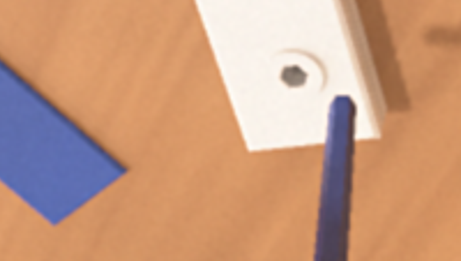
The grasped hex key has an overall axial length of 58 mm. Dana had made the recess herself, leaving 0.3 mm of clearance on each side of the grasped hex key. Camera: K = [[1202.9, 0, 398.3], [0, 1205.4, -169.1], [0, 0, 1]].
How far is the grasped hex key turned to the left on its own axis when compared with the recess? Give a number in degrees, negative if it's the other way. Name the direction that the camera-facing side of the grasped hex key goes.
-13
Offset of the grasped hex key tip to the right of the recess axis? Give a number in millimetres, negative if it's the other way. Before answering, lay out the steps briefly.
Tip at [343, 104], recess at [293, 77]
Gap along the axis ≈ 9.1 mm
Pushed straight in, it lands at [354, 65]
Its miss has a component of 53.9 px to the right
Scale that way ≈ 6.8 px/mm
Offset = 53.9 / 6.8 = 7.9 mm
=> 7.9
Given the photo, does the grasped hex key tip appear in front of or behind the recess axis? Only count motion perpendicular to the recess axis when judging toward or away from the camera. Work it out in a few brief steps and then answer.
Tip at [343, 104], recess at [293, 77]
Gap along the axis ≈ 9.1 mm
Pushed straight in, it lands at [354, 65]
Its miss has a component of 29.4 px toward the viewer
Scale that way ≈ 5.49 px/mm
Offset = 29.4 / 5.49 = 5.4 mm
=> In front
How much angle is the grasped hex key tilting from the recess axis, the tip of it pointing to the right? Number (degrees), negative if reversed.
-6
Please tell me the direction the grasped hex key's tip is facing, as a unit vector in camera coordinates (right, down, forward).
[0.00, -0.37, 0.93]
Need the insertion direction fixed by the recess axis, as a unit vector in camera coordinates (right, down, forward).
[0.13, -0.42, 0.90]
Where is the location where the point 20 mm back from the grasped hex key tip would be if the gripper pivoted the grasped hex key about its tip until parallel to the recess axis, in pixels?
[314, 205]
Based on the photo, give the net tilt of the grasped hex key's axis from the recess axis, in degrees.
8 deg
